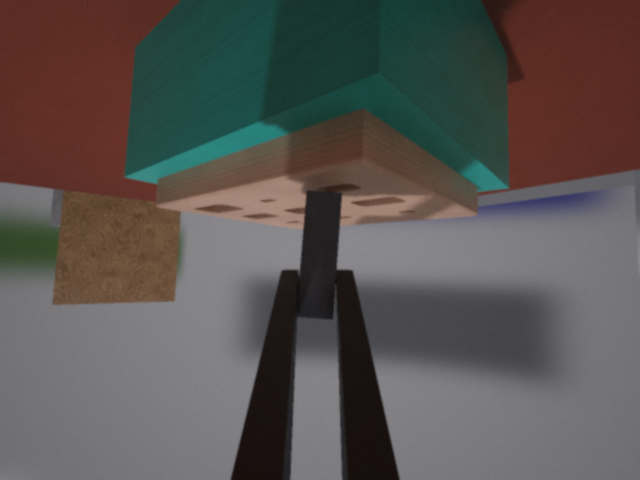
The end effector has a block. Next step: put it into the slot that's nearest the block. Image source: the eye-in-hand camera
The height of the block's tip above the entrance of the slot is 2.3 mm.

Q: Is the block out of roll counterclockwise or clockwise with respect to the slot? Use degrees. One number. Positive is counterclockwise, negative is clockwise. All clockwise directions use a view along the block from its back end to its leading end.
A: -41
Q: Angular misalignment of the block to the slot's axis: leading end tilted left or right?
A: Right
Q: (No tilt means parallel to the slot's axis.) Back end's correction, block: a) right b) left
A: a
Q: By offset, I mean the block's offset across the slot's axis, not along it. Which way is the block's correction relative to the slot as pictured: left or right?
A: Right
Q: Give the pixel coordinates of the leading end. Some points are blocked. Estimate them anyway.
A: (324, 193)
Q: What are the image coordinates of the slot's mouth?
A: (338, 189)
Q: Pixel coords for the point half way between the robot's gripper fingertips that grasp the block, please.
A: (317, 272)
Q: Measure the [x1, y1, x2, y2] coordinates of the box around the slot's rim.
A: [313, 183, 363, 194]
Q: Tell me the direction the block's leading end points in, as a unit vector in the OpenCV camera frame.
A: [0.08, -0.99, 0.10]
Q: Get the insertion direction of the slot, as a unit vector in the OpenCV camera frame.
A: [0.03, -1.00, 0.09]
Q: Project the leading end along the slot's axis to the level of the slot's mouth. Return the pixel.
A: (324, 187)
